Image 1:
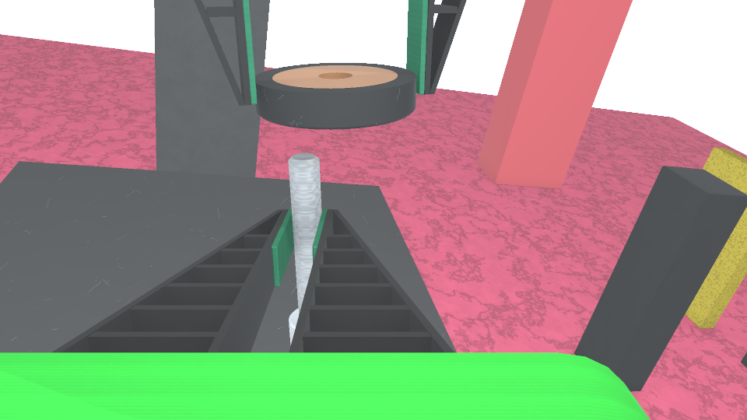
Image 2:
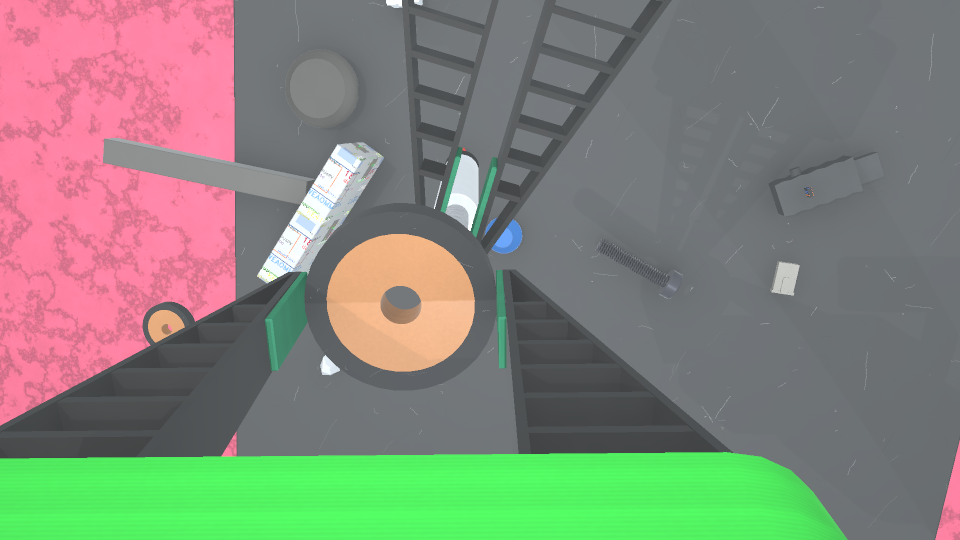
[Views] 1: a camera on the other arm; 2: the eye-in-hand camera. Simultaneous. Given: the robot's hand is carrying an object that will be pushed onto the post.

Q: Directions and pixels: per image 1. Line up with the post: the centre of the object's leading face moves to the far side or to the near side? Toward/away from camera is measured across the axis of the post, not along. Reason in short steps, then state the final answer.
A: Image 1: leading end at (336, 108), post at (303, 156)
Image 2: leading end at (404, 291), post at (448, 268)
Let g be the gap along the axis, d the offset away from image 1's camera, and s the offset to the right in image 1
s ≈ 10.6 mm
In image 1 it looks 14.1 mm out along the axis: 0.95 g + 0.31 d - 0.01 s = 14.1
In image 2 it looks 7.5 mm out along the axis: 0.32 g + 0.95 d - 0.04 s = 7.5
Solving: g = 13.7 mm, d = 3.7 mm
Answer: Near side
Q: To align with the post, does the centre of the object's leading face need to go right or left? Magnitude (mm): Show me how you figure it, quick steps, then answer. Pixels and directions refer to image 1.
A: Leading end at (336, 108), post at (303, 156)
Gap along the axis ≈ 13.7 mm
Pushed straight on, it lands at (337, 151)
Its miss has a component of 34.3 px right
Scale that way ≈ 3.23 px/mm
Offset = 34.3 / 3.23 = 10.6 mm
Answer: 10.6 mm left
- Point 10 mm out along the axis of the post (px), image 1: (301, 124)
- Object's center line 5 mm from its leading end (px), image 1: (336, 92)
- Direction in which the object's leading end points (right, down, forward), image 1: [0.01, 0.91, 0.41]
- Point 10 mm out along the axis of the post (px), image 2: (447, 280)
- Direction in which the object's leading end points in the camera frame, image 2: [-0.01, -0.32, 0.95]
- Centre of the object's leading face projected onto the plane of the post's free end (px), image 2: (409, 274)
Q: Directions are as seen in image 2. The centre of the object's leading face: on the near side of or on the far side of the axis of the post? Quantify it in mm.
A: 4.2 mm to the far side
